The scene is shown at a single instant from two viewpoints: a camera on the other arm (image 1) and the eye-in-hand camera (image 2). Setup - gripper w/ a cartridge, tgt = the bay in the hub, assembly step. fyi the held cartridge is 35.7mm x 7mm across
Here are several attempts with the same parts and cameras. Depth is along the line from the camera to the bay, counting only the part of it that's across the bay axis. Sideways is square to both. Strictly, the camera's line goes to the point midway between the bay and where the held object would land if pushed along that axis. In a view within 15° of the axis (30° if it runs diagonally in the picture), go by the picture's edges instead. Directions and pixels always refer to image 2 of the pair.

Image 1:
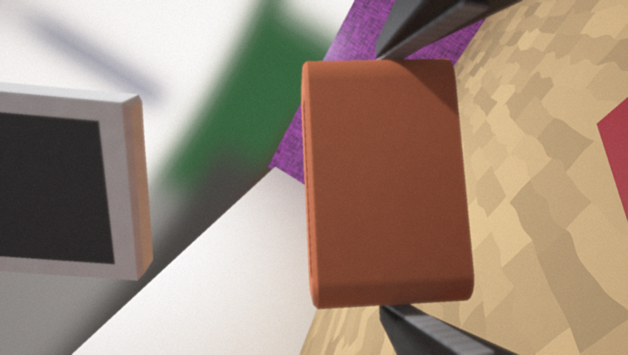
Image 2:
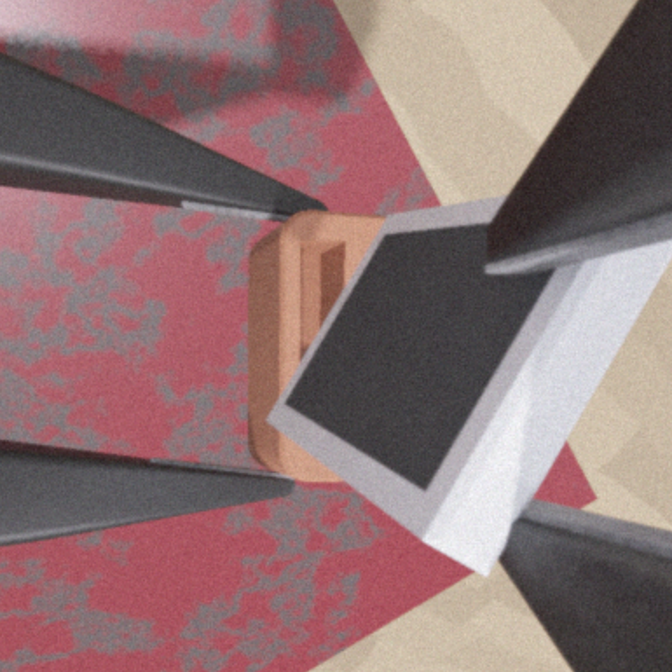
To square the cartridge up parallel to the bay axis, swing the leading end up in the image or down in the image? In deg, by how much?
Down, 7°

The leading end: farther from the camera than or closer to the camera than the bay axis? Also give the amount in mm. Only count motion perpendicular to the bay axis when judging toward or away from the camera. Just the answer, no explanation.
Closer, 5 mm
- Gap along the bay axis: 31 mm

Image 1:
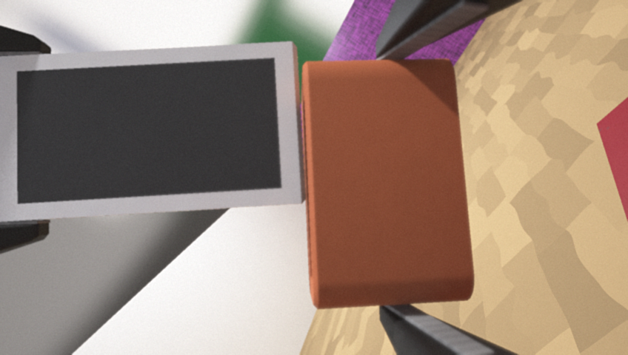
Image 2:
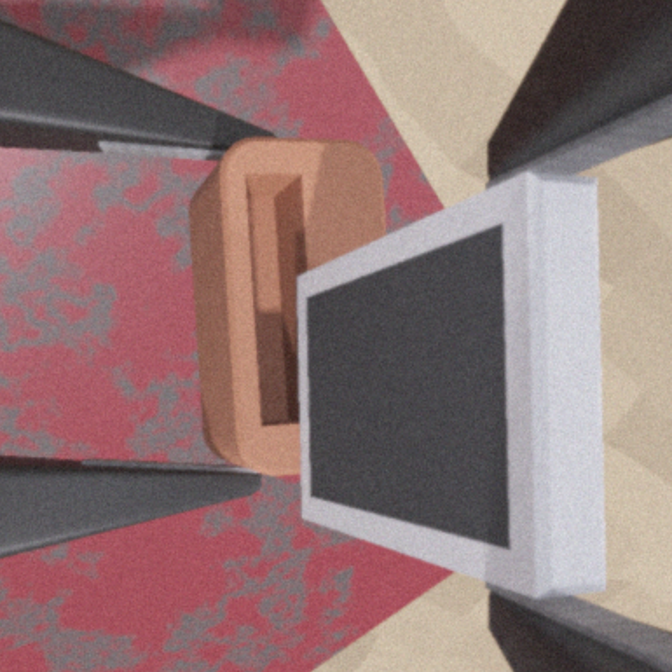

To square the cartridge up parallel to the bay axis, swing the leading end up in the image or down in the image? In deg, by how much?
Up, 1°

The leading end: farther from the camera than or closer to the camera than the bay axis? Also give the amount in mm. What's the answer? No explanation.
Farther, 3 mm
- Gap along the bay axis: 1 mm

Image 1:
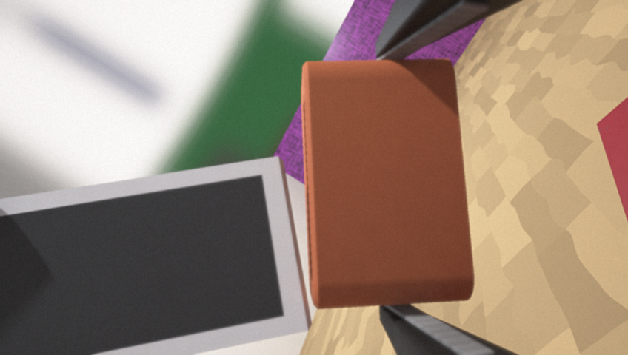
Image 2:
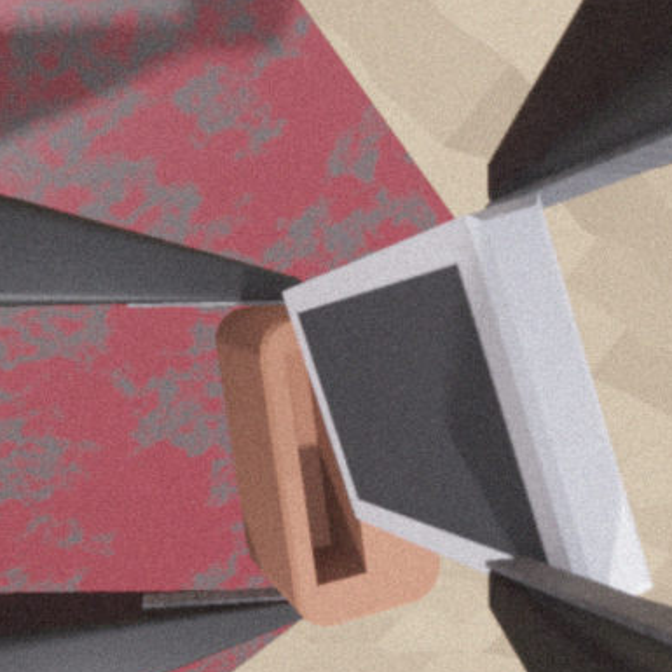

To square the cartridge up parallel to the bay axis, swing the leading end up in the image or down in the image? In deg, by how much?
Up, 5°
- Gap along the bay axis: 3 mm

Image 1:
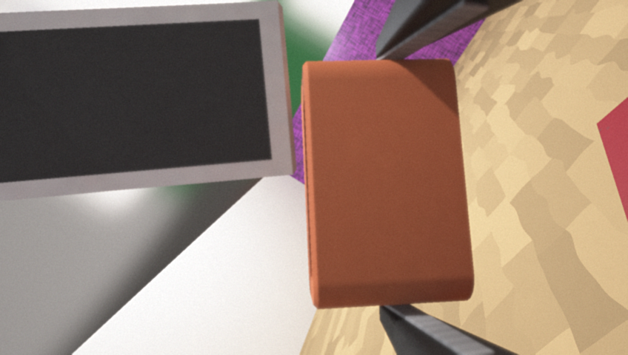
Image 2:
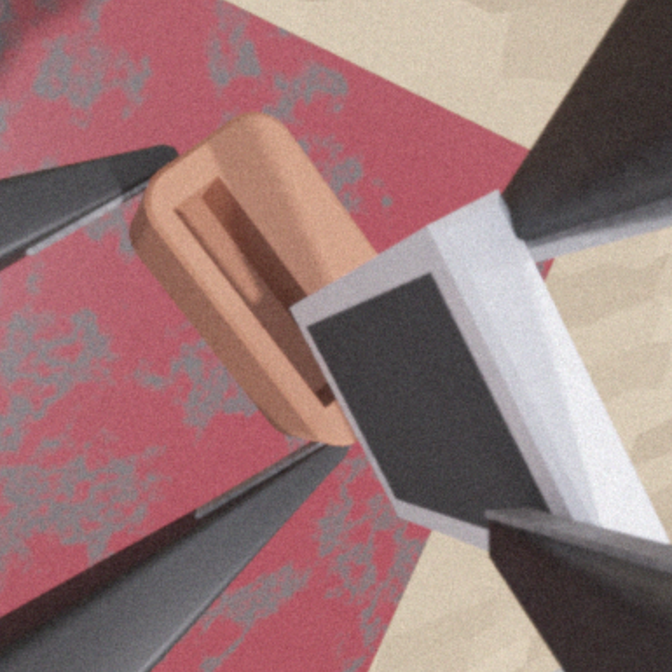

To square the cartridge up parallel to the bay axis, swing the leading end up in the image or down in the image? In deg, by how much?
Up, 2°

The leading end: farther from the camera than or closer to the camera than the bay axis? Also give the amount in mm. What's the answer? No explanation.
Farther, 11 mm
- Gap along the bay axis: 3 mm

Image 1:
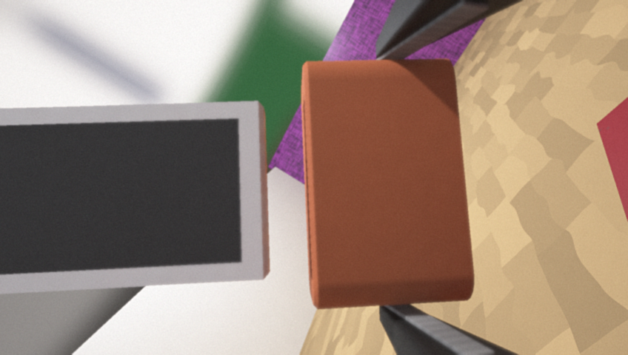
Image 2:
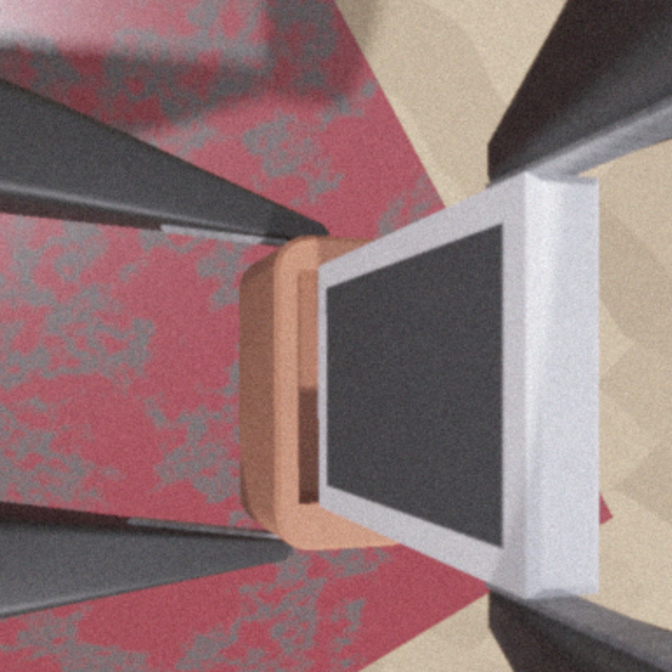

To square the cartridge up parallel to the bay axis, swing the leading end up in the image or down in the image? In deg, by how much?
0°

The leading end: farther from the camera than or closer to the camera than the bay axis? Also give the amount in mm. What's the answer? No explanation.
0 mm
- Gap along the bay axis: 8 mm

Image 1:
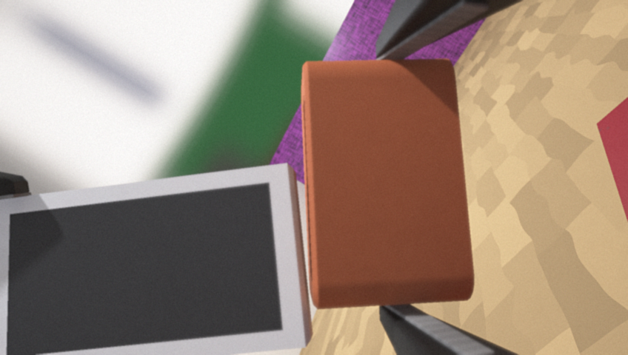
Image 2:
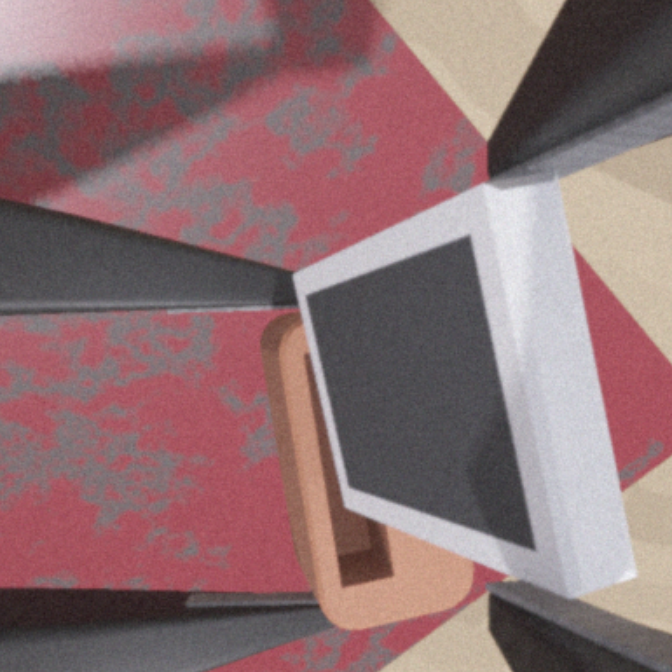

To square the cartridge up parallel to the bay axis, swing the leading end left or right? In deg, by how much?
Right, 6°

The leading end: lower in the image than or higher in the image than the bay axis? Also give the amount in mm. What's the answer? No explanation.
Higher, 13 mm
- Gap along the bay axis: 2 mm
